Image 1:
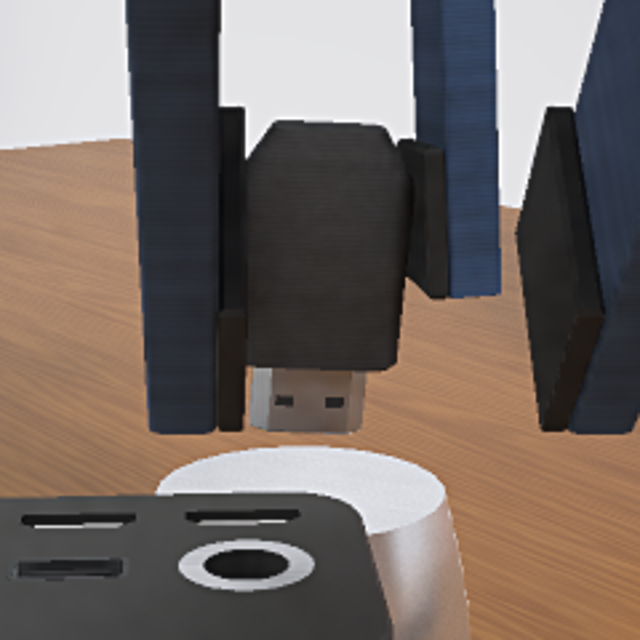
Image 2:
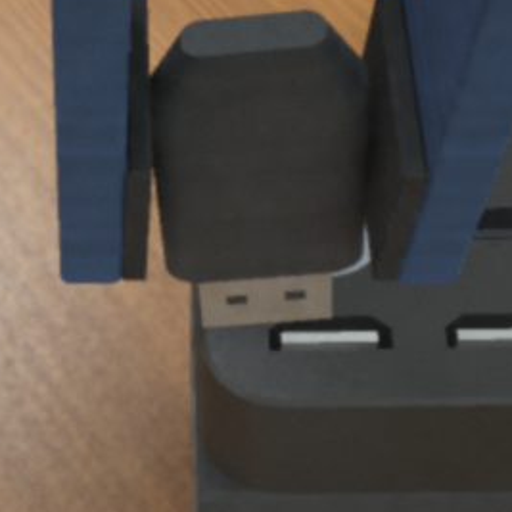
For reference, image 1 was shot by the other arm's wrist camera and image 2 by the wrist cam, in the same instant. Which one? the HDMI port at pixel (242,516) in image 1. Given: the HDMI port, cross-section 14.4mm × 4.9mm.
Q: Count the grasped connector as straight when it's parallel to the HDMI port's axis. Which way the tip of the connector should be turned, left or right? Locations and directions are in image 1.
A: It should be turned to the right.

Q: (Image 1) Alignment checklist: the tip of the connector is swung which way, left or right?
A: left

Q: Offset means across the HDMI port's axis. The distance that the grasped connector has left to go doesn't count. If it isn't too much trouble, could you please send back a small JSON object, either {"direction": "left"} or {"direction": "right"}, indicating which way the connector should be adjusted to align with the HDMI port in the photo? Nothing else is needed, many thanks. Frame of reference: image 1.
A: {"direction": "left"}

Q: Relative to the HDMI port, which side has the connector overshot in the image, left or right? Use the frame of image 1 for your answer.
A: Right

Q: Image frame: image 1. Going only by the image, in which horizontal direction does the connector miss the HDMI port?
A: Rightward

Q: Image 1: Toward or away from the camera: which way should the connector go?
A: Toward the camera

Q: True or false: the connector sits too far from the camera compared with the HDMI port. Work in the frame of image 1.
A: True

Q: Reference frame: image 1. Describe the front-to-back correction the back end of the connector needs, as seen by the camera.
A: Leaning away from the camera
